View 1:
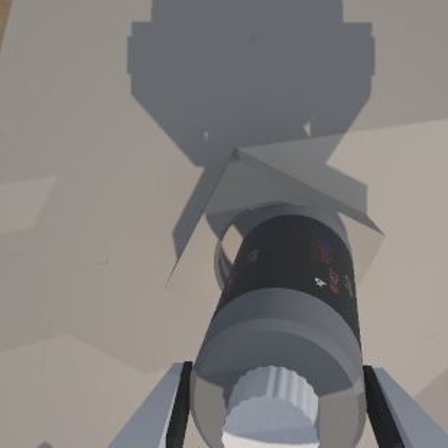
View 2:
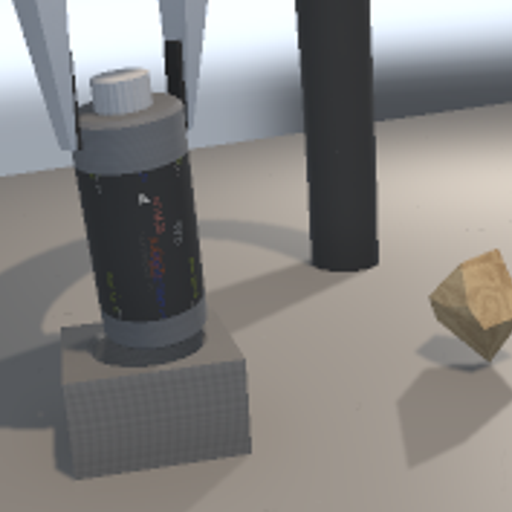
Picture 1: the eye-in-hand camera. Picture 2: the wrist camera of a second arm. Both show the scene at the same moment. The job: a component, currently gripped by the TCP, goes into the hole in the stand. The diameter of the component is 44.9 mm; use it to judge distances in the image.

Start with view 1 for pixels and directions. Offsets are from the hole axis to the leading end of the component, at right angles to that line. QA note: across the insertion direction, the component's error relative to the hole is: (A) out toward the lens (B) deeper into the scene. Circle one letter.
A

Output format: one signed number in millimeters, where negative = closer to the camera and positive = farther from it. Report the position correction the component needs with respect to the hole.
2
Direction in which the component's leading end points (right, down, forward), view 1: [0.16, -0.14, 0.98]

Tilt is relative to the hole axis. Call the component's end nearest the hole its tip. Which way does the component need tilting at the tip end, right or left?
Left

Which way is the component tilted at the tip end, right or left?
Right
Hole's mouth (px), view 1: (275, 263)
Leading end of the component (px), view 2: (155, 323)

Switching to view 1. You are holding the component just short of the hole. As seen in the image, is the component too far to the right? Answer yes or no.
Yes

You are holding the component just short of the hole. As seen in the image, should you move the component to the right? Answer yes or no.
No
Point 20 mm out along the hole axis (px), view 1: (277, 278)
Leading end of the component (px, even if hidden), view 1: (295, 256)
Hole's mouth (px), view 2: (146, 341)

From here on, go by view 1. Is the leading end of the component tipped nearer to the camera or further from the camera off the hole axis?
Nearer

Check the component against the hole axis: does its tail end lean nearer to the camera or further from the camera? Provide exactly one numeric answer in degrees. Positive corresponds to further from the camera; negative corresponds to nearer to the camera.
5
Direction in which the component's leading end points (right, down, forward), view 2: [0.13, 0.91, 0.40]
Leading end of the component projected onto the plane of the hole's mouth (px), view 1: (295, 253)
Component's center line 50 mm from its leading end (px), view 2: (140, 217)
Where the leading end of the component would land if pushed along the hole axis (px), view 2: (156, 333)
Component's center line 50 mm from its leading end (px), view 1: (287, 317)
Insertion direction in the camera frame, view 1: [0.04, -0.02, 1.00]
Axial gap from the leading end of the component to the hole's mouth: 5 mm

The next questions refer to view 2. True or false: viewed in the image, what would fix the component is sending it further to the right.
False

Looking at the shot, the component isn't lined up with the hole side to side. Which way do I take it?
Left

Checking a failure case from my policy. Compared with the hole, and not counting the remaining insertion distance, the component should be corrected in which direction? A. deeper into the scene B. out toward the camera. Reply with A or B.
B
